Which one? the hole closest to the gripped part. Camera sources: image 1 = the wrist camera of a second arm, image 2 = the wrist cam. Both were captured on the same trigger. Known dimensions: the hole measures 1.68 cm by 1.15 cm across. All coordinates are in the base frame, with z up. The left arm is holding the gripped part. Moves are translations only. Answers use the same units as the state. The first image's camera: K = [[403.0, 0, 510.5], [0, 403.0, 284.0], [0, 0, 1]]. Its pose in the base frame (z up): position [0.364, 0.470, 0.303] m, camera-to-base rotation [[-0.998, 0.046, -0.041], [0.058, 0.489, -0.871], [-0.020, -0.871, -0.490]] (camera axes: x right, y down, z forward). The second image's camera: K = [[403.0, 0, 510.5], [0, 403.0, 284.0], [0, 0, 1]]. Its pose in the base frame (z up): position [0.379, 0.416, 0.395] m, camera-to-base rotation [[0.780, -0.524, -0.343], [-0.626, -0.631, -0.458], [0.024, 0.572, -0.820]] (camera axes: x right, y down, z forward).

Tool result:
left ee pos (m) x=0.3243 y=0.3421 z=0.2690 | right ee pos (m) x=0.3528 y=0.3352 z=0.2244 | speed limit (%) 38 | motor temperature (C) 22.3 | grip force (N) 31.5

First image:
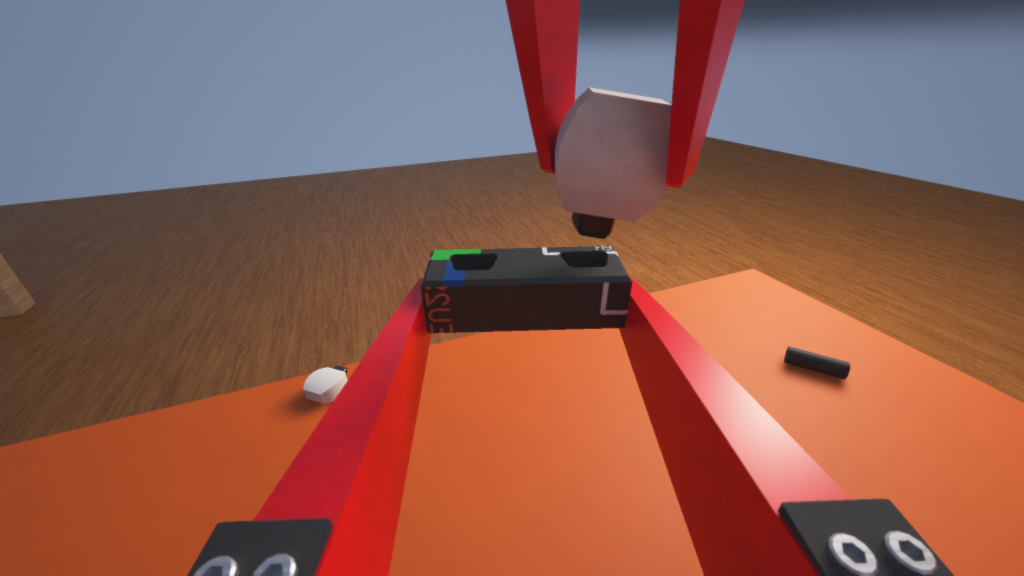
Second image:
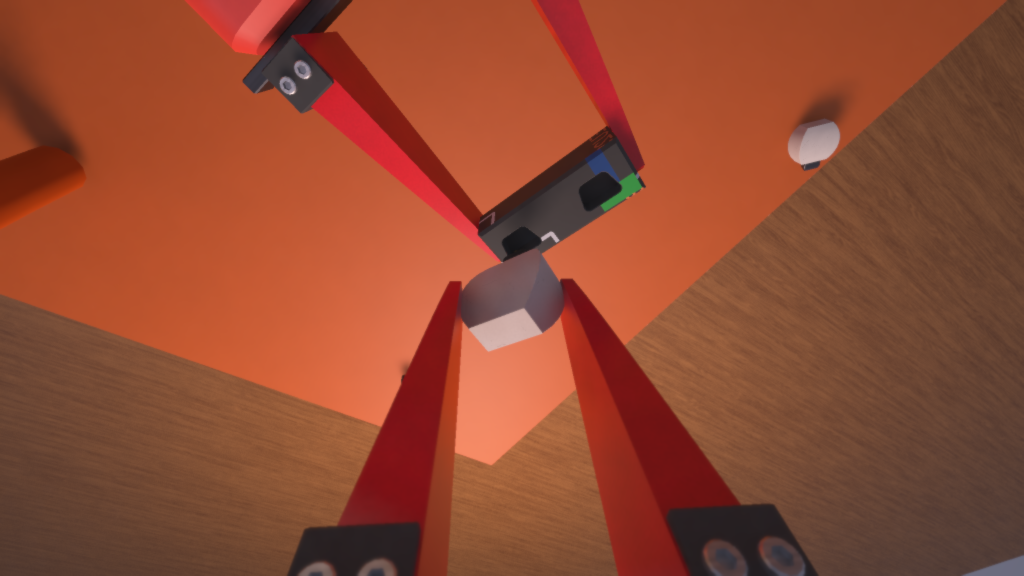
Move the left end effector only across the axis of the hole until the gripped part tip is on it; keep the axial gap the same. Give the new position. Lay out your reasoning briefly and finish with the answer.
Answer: Now at x=0.3243 y=0.3421 z=0.2690
Move by x=0.0019 y=0.0025 z=-0.0001
x: 0.3243 + 0.0019 = 0.3262
y: 0.3421 + 0.0025 = 0.3446
z: 0.2690 - 0.0001 = 0.2689
Answer: x=0.3262 y=0.3446 z=0.2689
